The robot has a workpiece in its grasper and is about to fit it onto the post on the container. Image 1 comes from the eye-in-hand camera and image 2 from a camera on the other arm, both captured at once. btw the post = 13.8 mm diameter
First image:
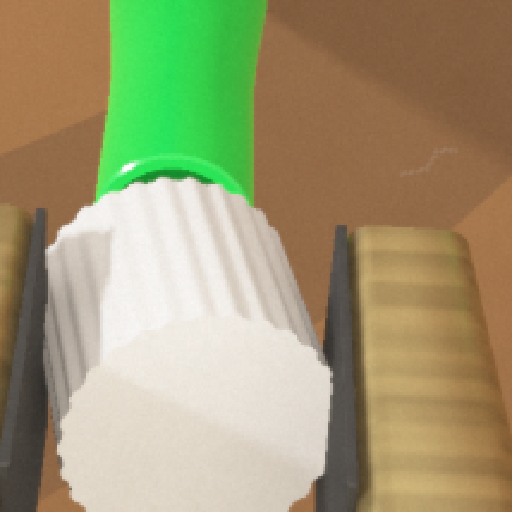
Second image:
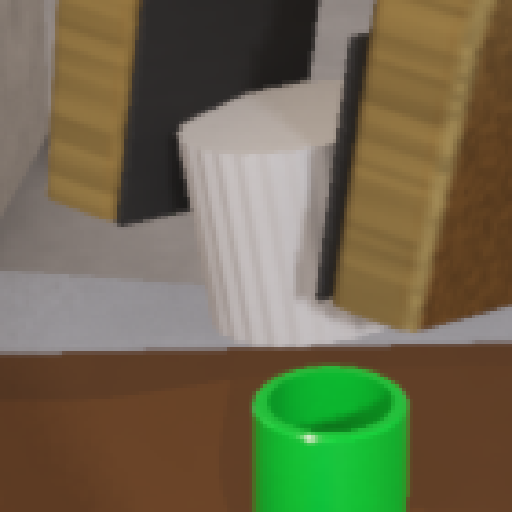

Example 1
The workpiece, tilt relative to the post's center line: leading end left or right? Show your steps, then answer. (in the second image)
Leading end at (328, 303)
10 mm back along its center line: (310, 196)
If it were straight, that would be at (328, 200)
The difference has a component of 18.0 px left
At about 11.59 px/mm, that's 18.0 / 11.59 = 1.6 mm
Its back end leans asin(1.6 / 10) = 9° that way, so its leading end points right
So: Right

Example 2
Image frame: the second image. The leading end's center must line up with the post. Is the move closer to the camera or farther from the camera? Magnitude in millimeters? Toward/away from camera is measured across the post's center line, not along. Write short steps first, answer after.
The second image: leading end at (328, 303), post at (330, 401)
The first image: leading end at (161, 288), post at (173, 225)
Let g be the gap along the axis, d the offset away from the second image's camera, and s the offset to the right in the second image
s ≈ -0.2 mm
In the second image it looks 8.6 mm out along the axis: 0.88 g + 0.48 d = 8.6
In the first image it looks -0.6 mm across the axis (right is positive): 0.65 d - 0.76 s = -0.6
Solving: g = 10.4 mm, d = -1.2 mm
So: Farther, 1.2 mm

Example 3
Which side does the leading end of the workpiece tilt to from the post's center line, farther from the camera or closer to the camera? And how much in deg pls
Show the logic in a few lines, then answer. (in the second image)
If it were straight, the workpiece would be seen about 63° from end-on
It's seen about 71° from end-on
Its back end leans 71 - 63 = 8° farther from the camera, so its leading end points closer to the camera
So: Closer, 8 degrees
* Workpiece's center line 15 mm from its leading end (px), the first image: (195, 413)
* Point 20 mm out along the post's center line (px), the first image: (163, 376)
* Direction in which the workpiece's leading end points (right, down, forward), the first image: [-0.16, -0.35, 0.92]
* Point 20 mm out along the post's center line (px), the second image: (330, 199)
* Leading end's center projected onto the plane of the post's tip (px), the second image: (328, 407)
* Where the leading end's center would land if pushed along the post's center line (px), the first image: (166, 215)

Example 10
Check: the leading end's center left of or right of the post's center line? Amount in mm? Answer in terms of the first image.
Left, 0.6 mm
